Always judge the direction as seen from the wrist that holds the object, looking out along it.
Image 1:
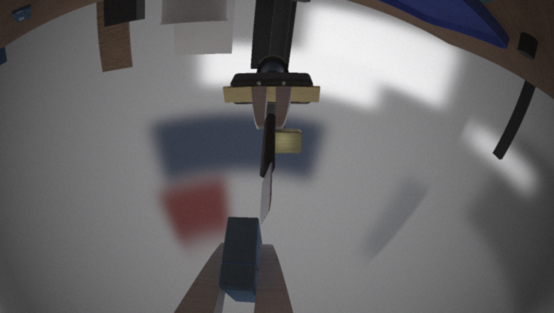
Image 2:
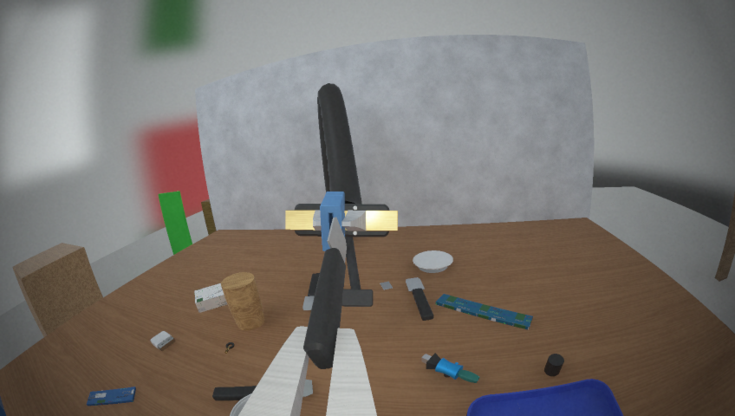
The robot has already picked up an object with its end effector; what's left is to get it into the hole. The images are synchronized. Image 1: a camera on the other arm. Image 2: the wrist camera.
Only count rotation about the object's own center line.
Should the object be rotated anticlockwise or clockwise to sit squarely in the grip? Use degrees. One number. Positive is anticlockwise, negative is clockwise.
-18
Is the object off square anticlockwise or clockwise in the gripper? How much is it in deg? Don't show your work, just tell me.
anticlockwise, 18°
